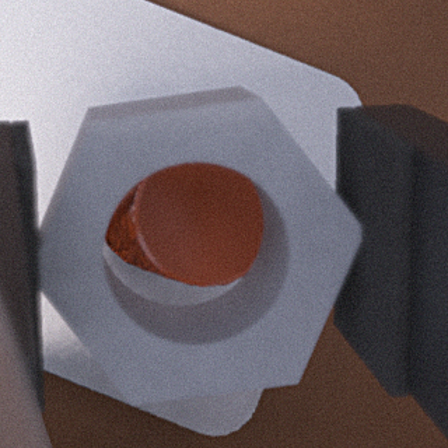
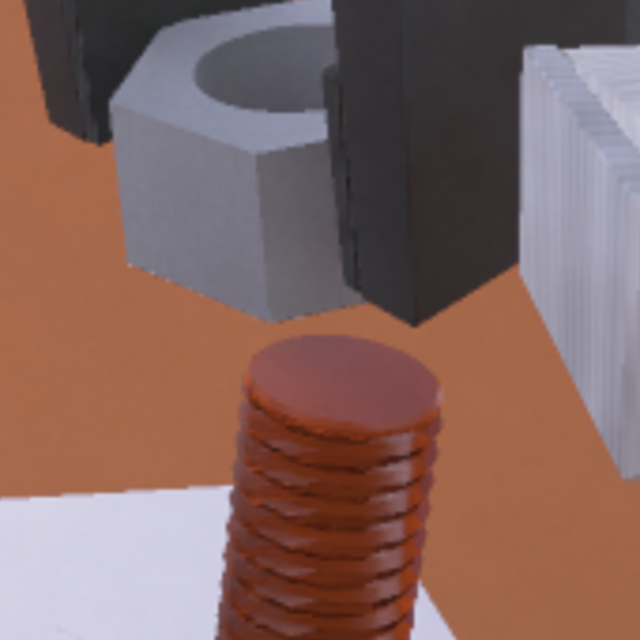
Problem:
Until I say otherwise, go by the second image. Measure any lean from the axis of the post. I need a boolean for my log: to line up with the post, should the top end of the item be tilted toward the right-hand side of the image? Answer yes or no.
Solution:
yes
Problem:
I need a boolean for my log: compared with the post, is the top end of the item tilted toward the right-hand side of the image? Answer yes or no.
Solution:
no
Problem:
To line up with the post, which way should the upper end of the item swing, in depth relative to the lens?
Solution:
Away from the lens
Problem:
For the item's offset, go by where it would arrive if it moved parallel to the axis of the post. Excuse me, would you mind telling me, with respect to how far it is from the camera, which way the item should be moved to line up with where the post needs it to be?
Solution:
Nearer the camera
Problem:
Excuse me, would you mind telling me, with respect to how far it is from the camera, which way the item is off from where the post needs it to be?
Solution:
Too far from the camera
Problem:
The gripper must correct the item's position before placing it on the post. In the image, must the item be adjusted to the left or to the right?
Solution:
To the right
